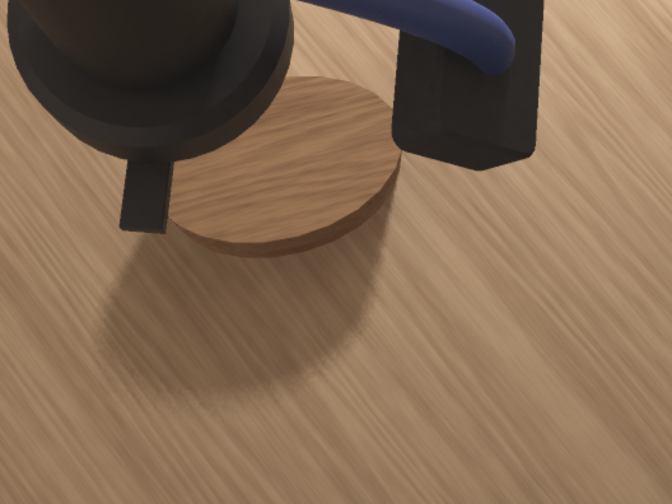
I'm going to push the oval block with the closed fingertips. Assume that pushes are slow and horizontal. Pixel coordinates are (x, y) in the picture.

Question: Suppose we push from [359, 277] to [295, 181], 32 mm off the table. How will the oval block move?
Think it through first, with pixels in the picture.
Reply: In the picture, it goes mostly up.
The center of mass is at [281, 169]. Projected to the push's height, it's at [279, 164].
The push's line passes through the center of mass.
Pushing up, through the center of mass, slides it with almost no turn.
Answer: It slides along with almost no turn.
